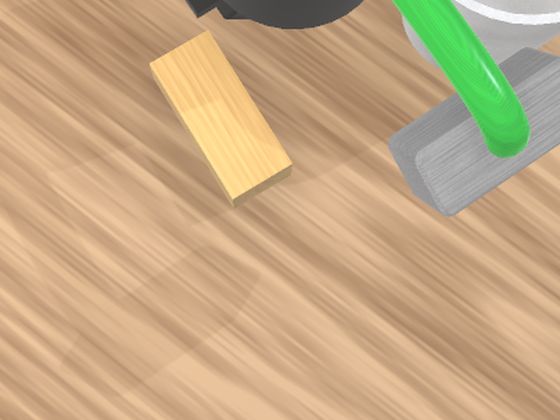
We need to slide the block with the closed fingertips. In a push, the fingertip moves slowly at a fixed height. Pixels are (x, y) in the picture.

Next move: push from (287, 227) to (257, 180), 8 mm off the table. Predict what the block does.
It slides along with almost no turn.
